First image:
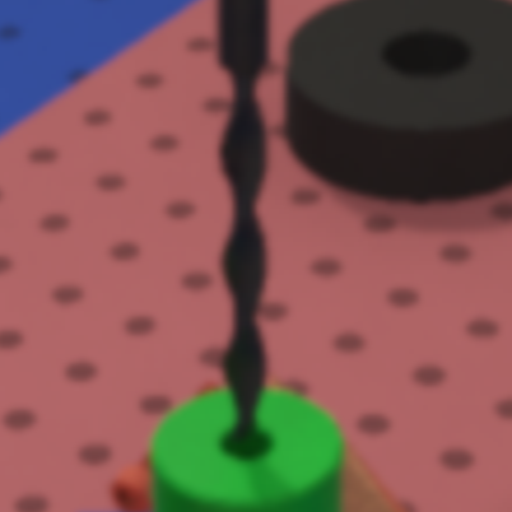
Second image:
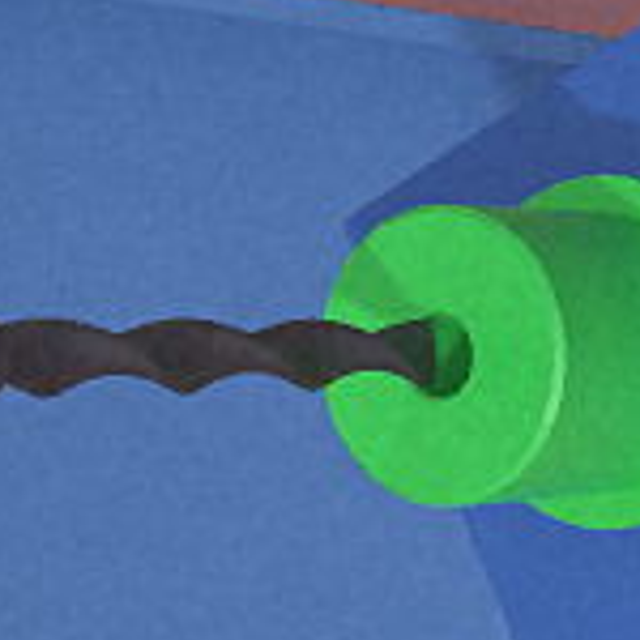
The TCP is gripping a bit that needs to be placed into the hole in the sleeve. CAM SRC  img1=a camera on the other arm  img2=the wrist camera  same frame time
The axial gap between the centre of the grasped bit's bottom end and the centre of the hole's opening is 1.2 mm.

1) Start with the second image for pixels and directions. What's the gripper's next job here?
It's lined up and straight, so push it straight in.
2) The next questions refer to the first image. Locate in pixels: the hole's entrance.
[247, 442]
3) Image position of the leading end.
[244, 429]
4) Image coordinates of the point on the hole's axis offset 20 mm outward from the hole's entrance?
[246, 219]
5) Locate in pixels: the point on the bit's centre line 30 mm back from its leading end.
[243, 77]
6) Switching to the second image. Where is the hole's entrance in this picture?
[435, 355]
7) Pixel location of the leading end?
[424, 354]
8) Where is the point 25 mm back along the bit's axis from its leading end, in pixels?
[82, 358]
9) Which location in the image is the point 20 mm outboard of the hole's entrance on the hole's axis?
[173, 361]
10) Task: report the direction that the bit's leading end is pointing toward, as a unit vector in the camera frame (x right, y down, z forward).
[0.45, -0.03, 0.89]
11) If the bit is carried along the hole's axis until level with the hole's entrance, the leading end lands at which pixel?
[438, 354]
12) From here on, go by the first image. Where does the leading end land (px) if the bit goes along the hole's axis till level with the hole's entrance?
[244, 441]
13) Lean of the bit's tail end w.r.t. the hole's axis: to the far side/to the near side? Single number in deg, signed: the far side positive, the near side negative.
-0.4
